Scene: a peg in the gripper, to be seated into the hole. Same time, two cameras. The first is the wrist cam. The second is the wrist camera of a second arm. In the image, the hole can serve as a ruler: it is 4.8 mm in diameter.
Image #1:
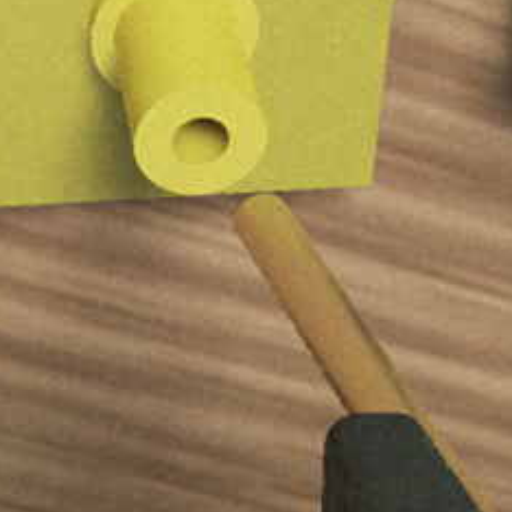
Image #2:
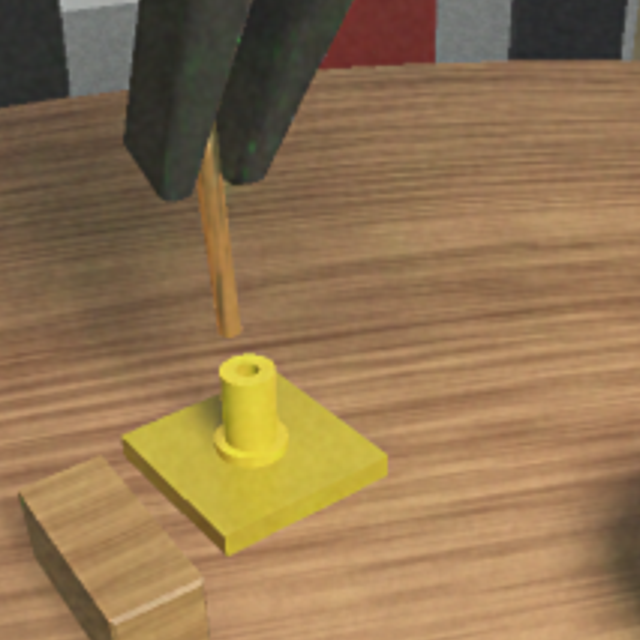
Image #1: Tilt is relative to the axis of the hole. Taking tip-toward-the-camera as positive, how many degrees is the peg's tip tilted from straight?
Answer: -6 degrees
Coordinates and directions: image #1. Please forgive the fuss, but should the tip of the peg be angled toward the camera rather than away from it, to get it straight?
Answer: Yes
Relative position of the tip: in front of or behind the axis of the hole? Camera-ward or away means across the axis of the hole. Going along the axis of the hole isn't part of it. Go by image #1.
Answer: behind
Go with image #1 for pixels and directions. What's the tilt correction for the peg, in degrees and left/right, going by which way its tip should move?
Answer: 10° right
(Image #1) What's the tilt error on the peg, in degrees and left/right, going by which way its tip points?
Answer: 10° left
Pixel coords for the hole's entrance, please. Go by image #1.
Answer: (200, 141)
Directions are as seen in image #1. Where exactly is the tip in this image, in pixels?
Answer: (260, 218)
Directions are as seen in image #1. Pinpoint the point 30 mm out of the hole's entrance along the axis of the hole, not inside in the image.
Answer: (260, 387)
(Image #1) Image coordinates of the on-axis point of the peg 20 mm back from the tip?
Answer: (350, 357)
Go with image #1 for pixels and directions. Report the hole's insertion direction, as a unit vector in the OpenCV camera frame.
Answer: [-0.03, -0.62, 0.79]
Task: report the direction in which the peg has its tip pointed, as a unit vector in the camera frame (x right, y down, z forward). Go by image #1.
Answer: [-0.17, -0.49, 0.85]
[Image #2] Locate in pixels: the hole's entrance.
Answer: (247, 369)
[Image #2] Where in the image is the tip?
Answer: (229, 329)
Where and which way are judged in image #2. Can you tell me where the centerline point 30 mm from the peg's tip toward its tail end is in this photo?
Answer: (212, 201)
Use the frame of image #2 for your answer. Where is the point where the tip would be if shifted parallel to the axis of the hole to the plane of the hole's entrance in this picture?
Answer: (232, 375)
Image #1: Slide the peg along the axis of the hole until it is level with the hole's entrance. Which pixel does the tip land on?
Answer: (240, 141)
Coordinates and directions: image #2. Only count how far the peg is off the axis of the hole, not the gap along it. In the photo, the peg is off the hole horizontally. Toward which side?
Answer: The left side
